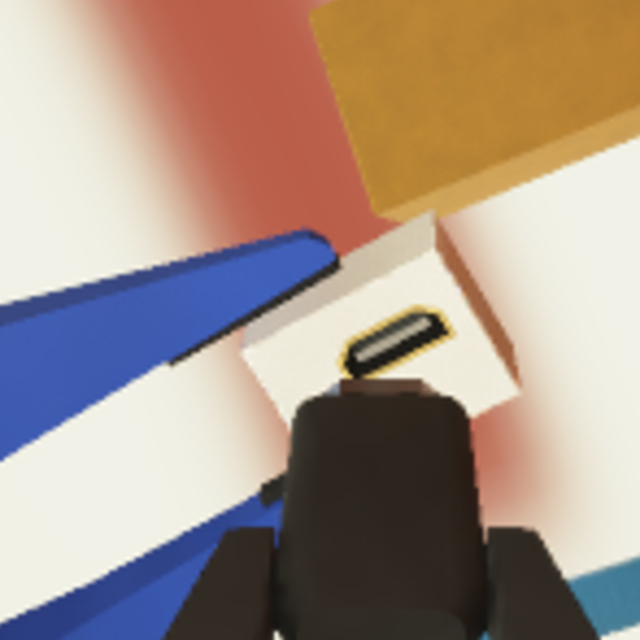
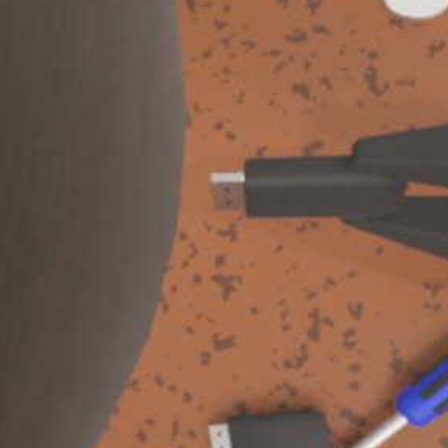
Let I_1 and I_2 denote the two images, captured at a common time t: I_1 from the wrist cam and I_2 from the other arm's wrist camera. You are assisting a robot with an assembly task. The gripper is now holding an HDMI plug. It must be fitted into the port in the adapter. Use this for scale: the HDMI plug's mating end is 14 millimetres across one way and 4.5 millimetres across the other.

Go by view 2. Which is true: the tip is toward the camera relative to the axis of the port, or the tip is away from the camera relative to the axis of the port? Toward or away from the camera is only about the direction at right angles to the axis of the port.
Away

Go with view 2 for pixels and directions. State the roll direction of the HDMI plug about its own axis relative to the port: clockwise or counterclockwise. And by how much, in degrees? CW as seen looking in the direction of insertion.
Clockwise, 30°

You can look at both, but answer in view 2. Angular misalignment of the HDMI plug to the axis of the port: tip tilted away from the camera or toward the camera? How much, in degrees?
0°

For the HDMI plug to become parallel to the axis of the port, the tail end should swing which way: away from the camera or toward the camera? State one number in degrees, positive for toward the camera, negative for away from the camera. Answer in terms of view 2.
0

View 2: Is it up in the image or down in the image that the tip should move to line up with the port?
Down

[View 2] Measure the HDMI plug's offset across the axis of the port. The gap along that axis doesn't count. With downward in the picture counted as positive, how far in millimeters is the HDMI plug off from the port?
-4.6 mm

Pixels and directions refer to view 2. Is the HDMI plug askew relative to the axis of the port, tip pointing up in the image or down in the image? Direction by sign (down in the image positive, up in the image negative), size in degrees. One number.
0

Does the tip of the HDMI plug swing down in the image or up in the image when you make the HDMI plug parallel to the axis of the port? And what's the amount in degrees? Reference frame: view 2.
0°
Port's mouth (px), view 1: (392, 342)
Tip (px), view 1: (381, 396)
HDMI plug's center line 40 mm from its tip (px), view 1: (381, 585)
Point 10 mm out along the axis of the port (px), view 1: (392, 374)
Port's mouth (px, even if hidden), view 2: (125, 208)
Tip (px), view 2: (213, 190)
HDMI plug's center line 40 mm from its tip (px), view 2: (363, 186)
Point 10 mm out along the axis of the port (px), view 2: (158, 207)
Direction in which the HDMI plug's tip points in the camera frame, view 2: [-0.97, 0.00, 0.23]
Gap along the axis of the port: 25.6 mm
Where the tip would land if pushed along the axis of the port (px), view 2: (126, 192)
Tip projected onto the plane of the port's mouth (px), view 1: (381, 311)

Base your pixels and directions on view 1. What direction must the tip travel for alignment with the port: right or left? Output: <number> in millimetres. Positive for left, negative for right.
-1.5

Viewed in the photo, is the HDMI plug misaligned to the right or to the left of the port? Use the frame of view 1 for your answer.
Left
